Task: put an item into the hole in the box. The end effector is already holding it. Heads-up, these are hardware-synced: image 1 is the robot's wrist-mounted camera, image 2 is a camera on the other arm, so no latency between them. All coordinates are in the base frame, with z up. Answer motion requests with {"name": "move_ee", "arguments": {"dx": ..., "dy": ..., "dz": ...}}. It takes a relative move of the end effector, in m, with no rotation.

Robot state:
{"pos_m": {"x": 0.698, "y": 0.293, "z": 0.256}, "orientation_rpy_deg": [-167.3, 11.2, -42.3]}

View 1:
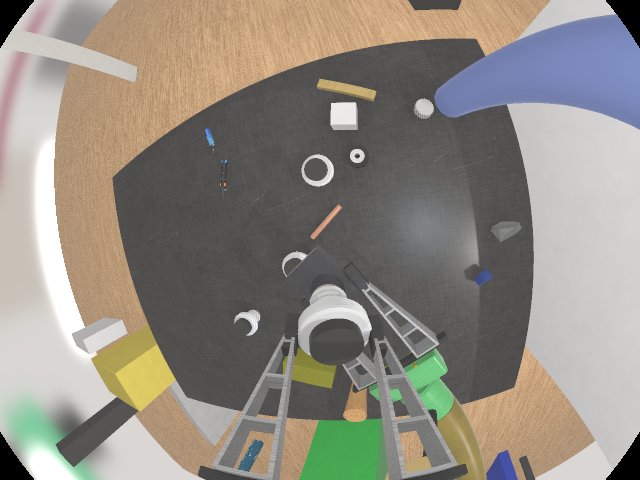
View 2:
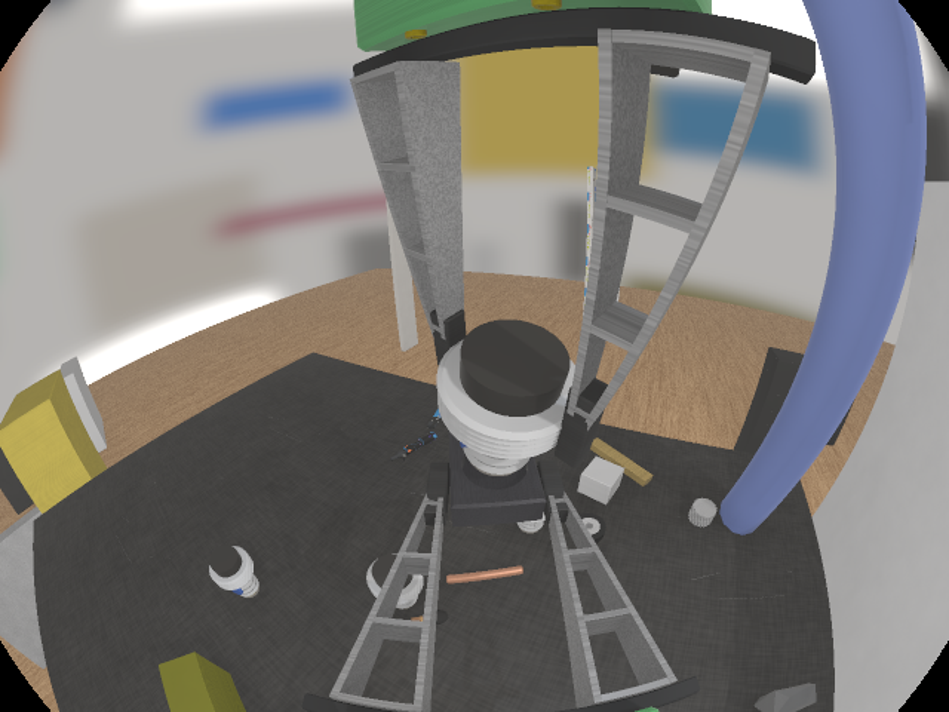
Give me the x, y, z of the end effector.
{"x": 0.698, "y": 0.293, "z": 0.256}

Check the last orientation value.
[-167.3, 11.2, -42.3]
